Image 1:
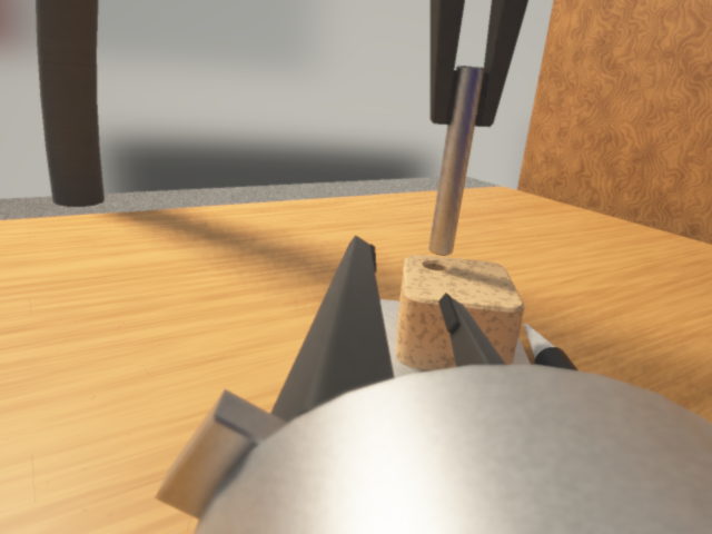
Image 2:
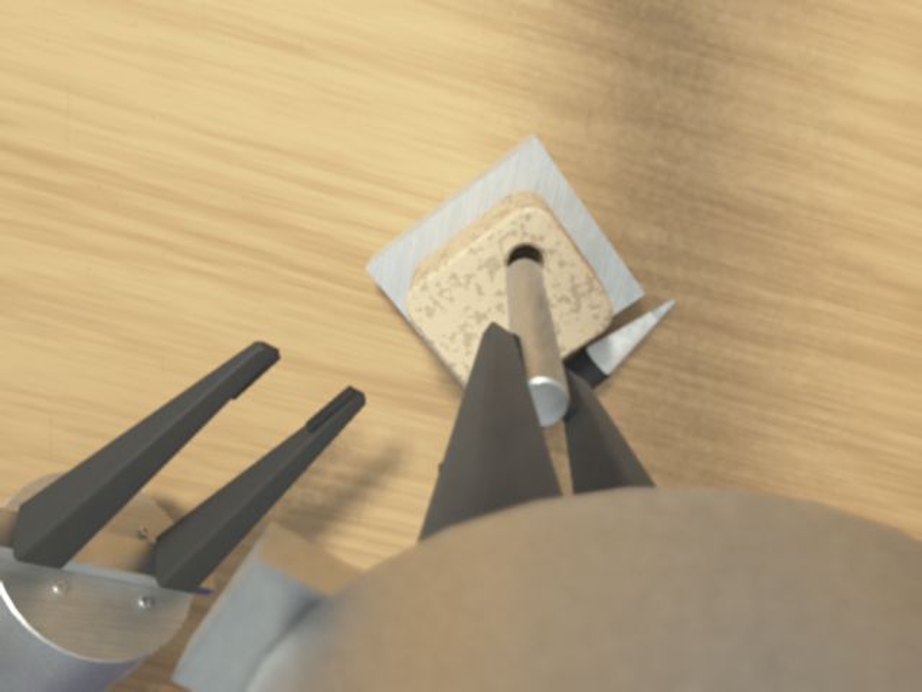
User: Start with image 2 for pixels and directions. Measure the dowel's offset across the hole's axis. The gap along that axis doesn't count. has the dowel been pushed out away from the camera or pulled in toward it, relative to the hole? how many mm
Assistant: pushed out away from the camera, 1.5 mm
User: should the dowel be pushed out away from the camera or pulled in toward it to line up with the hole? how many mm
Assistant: pulled in toward the camera, 1.5 mm
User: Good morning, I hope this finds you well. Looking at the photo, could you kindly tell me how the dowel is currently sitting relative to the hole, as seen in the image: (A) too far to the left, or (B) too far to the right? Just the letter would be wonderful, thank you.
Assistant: A
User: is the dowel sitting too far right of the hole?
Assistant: no
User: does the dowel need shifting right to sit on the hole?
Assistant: yes
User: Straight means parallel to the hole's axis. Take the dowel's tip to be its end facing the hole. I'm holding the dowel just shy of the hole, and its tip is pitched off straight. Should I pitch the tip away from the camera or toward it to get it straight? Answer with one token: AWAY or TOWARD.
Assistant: AWAY
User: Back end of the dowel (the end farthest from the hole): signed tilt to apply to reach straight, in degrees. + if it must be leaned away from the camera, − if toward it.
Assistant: -2°
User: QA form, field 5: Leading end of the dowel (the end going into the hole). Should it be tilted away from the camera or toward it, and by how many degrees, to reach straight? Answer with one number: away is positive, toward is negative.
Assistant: 2°
